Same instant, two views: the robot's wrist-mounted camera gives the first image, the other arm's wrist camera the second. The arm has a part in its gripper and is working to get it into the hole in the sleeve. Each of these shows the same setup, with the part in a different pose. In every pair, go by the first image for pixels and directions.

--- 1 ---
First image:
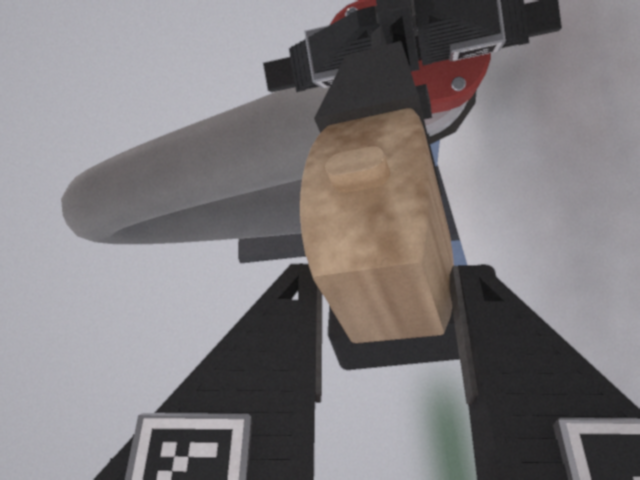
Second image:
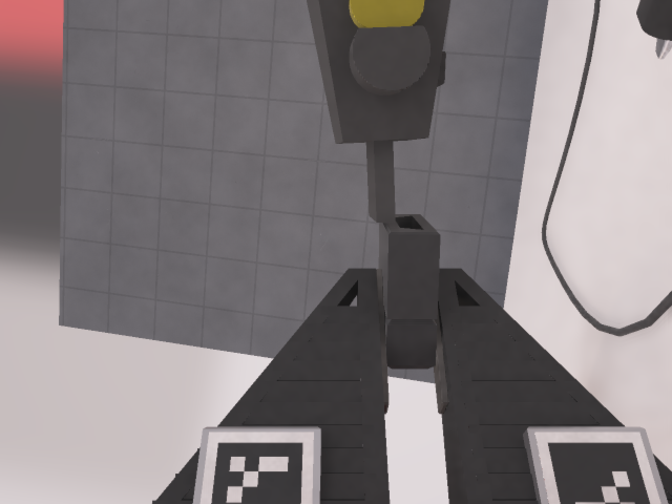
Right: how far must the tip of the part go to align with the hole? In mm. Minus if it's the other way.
4.7

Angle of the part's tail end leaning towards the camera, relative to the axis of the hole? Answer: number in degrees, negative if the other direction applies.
2

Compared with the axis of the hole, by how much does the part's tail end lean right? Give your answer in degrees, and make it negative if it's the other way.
-3

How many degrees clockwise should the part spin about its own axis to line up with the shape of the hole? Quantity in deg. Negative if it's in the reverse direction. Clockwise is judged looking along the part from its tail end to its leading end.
4

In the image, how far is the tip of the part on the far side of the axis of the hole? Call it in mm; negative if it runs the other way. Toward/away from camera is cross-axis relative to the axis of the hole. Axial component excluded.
0.2

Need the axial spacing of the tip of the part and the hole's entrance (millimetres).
0.6 mm

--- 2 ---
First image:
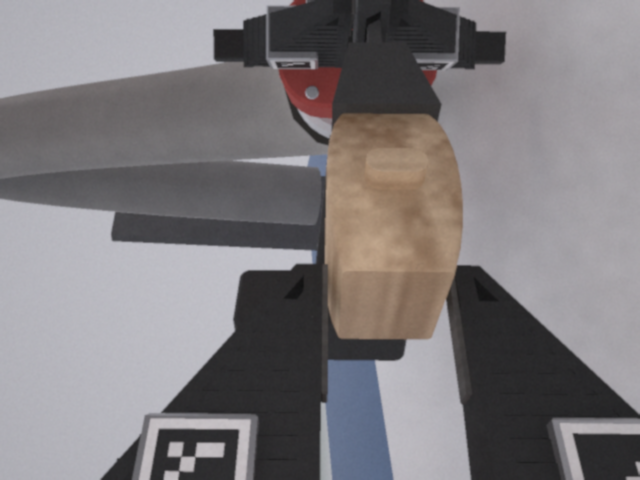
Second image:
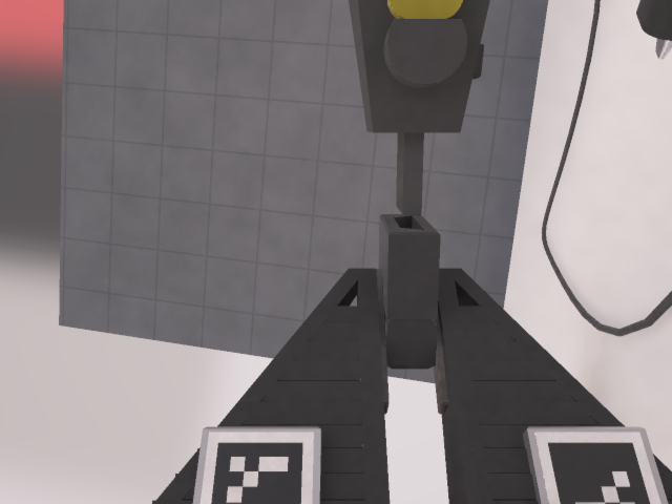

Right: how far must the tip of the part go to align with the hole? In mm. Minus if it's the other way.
0.0

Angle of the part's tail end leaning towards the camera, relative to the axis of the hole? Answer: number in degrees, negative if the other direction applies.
0

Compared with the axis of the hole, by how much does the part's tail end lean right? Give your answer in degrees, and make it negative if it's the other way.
0

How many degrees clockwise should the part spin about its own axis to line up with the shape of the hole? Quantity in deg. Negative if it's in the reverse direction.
0

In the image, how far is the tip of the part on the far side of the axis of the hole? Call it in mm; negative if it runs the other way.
0.0

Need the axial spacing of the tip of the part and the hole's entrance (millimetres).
2.1 mm

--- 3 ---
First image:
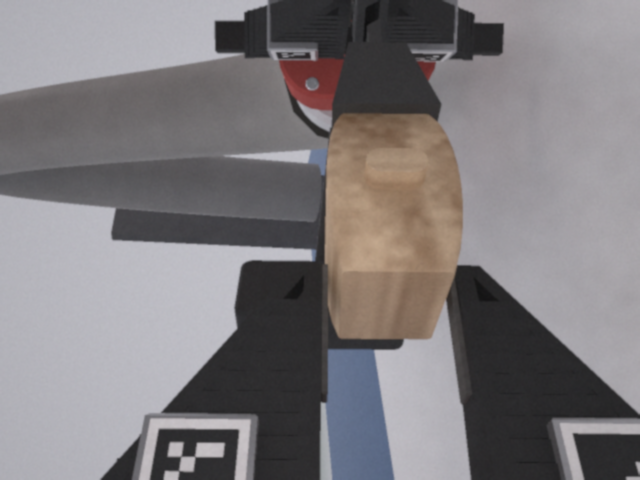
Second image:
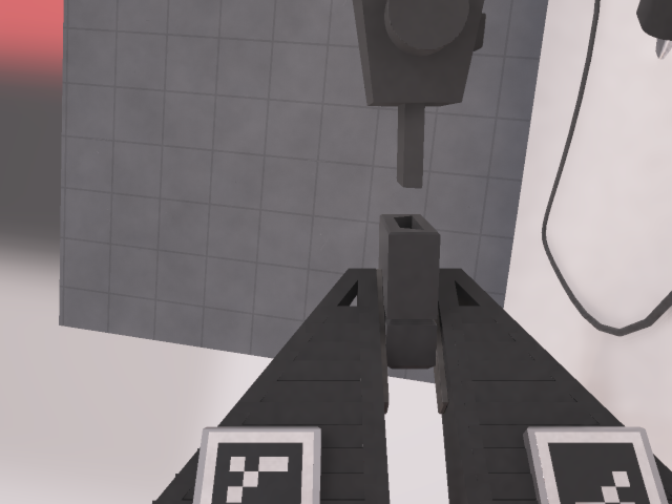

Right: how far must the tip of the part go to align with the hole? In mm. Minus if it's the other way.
0.1

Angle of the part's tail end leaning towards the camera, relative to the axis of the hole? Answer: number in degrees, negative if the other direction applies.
0

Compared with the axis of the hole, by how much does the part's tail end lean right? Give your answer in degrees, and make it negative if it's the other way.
0

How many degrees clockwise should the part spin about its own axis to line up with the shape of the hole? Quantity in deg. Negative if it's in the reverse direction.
0

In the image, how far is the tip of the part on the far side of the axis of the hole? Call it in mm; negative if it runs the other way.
0.3

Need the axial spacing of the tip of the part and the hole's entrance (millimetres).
6.7 mm

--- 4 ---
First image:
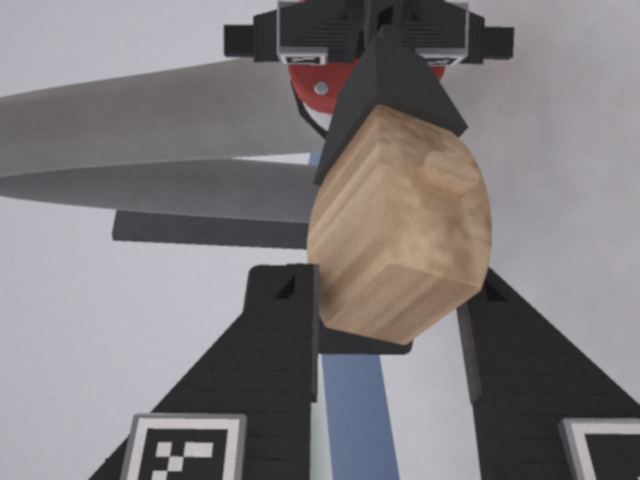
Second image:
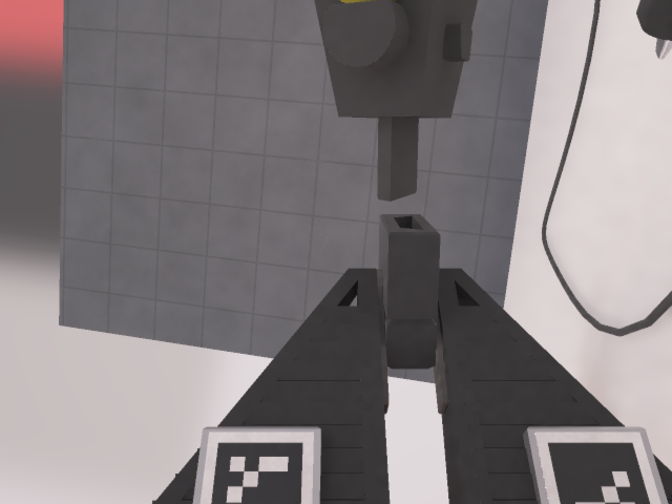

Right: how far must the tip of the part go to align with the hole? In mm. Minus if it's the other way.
2.1

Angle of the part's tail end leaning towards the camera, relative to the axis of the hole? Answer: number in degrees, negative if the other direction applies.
0

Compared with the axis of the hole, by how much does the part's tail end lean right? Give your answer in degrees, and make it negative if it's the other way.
0

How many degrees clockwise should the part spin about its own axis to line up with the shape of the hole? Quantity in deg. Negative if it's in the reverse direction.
-25

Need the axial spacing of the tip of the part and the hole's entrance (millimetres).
4.6 mm
